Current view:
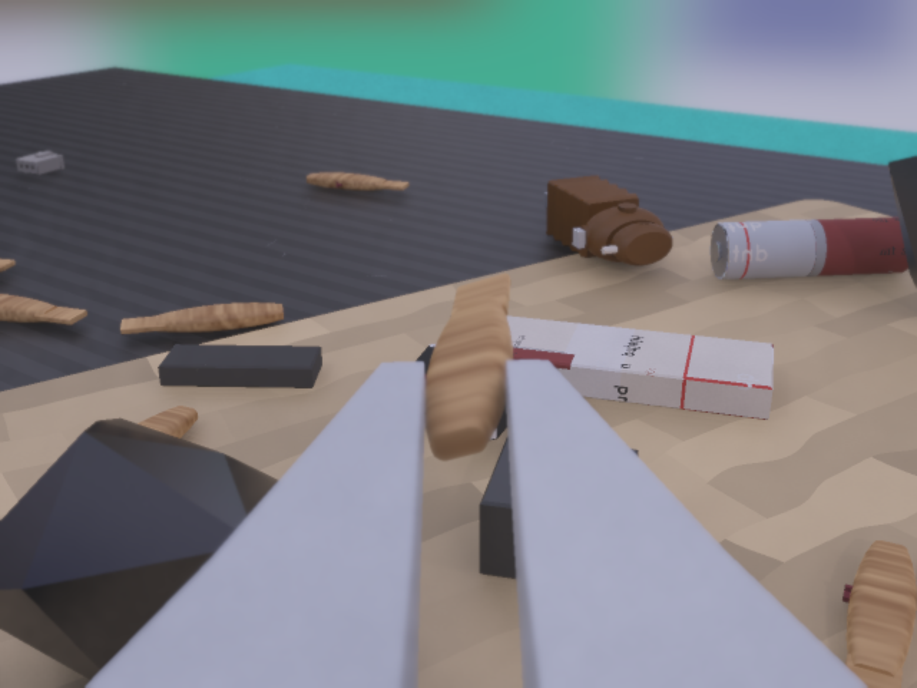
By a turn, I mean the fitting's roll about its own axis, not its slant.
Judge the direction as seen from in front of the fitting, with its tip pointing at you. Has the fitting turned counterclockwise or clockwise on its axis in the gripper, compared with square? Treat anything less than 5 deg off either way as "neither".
clockwise

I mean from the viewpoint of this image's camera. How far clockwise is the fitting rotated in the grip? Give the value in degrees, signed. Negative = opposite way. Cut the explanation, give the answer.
-18.0

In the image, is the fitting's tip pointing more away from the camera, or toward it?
away
